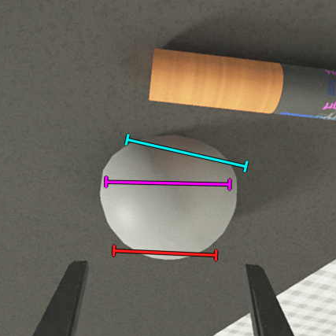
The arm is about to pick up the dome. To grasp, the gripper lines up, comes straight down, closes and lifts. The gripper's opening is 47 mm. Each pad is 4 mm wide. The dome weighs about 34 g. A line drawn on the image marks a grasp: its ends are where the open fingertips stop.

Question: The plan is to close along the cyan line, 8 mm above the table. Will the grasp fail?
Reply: Yes
